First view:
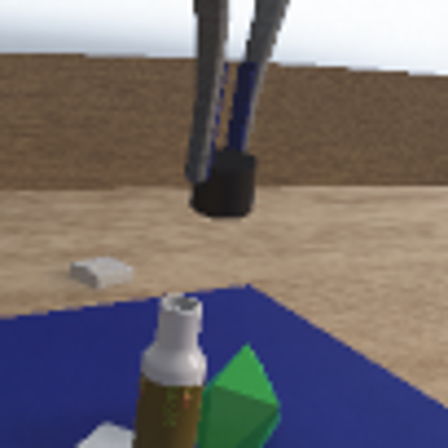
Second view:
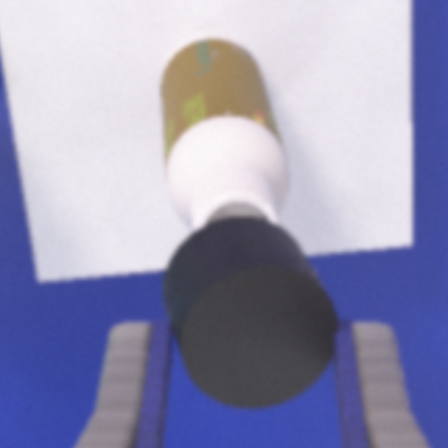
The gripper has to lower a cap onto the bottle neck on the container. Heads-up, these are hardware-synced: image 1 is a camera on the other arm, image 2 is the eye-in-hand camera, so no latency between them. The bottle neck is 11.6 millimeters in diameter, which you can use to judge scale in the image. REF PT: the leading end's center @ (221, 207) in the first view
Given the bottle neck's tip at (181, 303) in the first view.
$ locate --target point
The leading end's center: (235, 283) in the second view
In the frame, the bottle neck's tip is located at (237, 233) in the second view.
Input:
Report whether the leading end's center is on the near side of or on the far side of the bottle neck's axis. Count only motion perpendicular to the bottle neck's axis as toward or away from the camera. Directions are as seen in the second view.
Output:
near side

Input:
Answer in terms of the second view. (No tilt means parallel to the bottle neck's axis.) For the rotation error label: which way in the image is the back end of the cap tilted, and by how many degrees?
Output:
Right, 7°

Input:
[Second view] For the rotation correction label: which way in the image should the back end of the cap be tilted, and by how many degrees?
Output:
Left, 7°
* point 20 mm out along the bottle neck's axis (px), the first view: (190, 233)
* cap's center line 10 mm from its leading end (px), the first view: (224, 171)
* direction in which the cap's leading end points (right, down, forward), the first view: [-0.08, 0.88, 0.47]
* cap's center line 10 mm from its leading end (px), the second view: (253, 324)
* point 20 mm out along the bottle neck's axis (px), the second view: (249, 301)
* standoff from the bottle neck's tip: 29 mm
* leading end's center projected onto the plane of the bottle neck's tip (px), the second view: (220, 186)
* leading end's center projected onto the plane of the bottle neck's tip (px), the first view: (207, 307)

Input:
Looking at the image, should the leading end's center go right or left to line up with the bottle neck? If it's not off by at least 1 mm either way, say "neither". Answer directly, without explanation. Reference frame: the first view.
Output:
left
